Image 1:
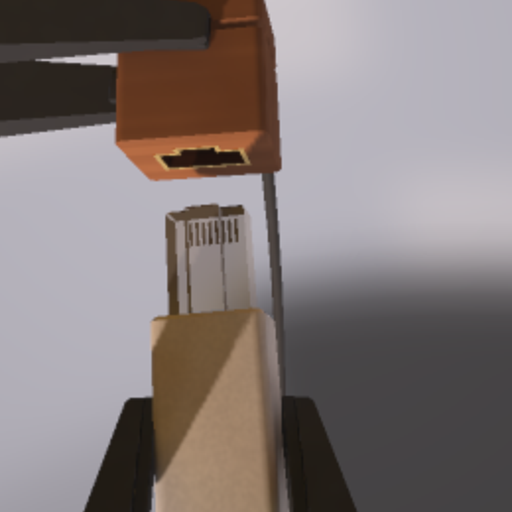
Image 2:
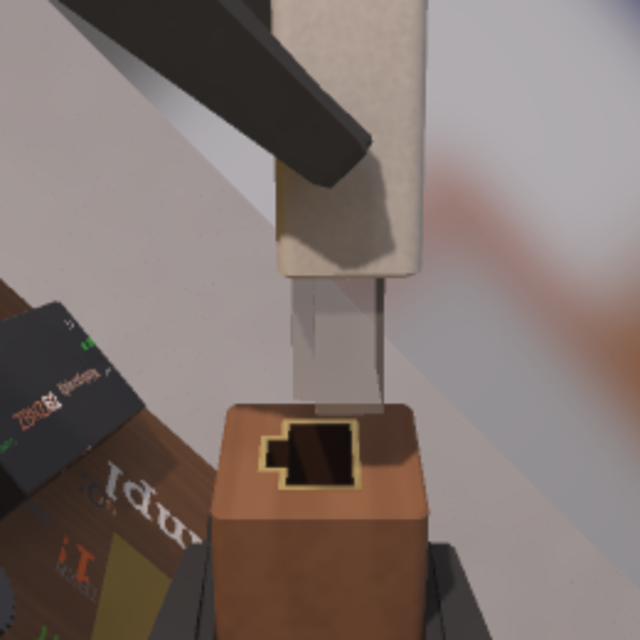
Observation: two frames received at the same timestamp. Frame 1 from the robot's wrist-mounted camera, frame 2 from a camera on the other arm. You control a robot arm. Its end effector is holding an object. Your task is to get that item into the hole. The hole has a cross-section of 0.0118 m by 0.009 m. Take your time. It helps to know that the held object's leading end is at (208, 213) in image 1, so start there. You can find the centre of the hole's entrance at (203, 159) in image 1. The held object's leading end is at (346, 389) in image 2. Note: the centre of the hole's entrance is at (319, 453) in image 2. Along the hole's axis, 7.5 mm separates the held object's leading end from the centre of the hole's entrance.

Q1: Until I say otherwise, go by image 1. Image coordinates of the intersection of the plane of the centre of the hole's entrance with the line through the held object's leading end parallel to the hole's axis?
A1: (207, 164)
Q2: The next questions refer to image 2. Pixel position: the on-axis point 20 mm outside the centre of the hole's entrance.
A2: (319, 277)
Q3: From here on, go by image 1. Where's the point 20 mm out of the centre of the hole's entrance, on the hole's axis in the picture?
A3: (205, 297)
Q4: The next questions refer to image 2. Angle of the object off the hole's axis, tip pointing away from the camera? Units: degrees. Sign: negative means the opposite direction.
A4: -2
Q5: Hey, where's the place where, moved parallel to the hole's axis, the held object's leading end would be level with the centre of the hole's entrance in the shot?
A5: (346, 452)
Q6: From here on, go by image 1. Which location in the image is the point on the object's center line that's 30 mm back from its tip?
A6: (220, 431)
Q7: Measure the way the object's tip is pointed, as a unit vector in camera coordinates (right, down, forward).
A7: [-0.06, -0.92, 0.38]
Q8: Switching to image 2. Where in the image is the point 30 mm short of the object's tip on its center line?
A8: (346, 102)
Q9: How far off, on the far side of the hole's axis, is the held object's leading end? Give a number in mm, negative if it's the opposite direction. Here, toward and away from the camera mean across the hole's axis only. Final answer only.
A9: 0.2
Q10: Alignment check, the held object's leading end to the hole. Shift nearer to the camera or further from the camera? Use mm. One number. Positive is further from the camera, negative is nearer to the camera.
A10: -0.2
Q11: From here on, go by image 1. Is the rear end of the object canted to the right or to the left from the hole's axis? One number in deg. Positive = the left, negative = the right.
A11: -2
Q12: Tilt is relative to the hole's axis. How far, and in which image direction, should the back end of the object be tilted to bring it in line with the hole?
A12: 2° to the left
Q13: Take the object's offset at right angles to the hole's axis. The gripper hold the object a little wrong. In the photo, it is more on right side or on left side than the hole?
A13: Right side
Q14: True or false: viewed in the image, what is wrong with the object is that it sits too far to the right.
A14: True
